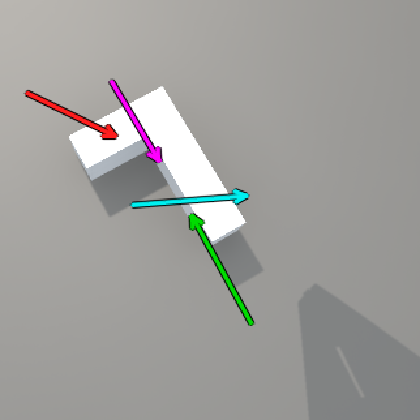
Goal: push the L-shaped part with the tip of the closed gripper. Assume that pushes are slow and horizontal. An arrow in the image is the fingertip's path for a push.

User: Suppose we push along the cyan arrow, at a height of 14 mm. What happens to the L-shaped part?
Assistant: It slides, and turns counterclockwise by about 35° (seen from above).
